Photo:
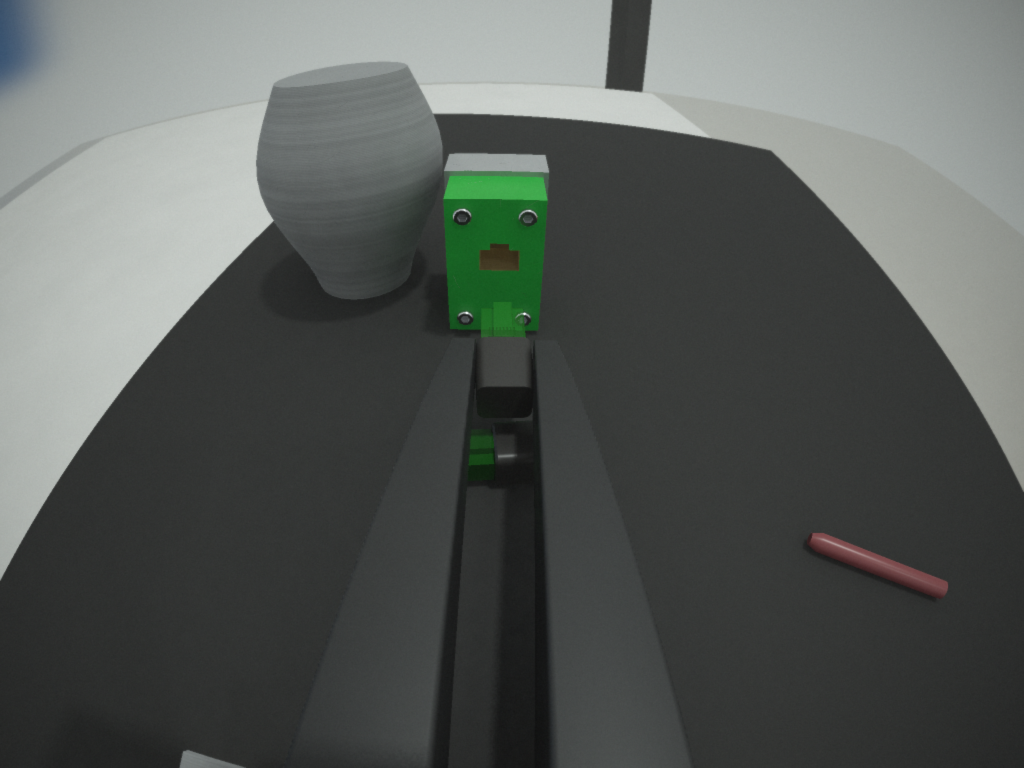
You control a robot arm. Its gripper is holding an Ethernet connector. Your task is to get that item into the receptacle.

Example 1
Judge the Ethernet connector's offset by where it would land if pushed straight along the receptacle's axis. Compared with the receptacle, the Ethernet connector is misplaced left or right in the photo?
Right
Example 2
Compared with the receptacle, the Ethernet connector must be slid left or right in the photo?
Left
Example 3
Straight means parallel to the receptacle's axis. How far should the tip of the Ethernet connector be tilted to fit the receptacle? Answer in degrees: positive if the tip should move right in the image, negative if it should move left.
+2°
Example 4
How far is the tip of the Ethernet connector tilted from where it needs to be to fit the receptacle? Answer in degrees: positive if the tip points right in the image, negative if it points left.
-2°
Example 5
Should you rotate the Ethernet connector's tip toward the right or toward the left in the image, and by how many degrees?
Toward the right, 2°
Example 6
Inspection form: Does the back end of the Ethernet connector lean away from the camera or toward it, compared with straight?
The back end leans 2° away from the camera.
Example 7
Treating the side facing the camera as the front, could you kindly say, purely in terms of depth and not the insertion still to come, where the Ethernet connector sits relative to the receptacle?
Behind it
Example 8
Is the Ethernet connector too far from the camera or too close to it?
Too far from the camera, by 5.3 mm.
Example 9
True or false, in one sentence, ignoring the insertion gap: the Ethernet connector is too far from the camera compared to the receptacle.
True, it is too far from the camera.
